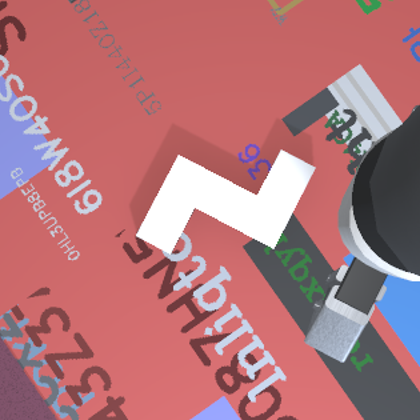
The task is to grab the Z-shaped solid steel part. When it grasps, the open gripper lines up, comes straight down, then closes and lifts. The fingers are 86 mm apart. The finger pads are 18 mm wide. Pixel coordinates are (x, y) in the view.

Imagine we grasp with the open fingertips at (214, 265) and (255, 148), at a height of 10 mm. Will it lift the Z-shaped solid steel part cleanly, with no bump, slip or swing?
Yes
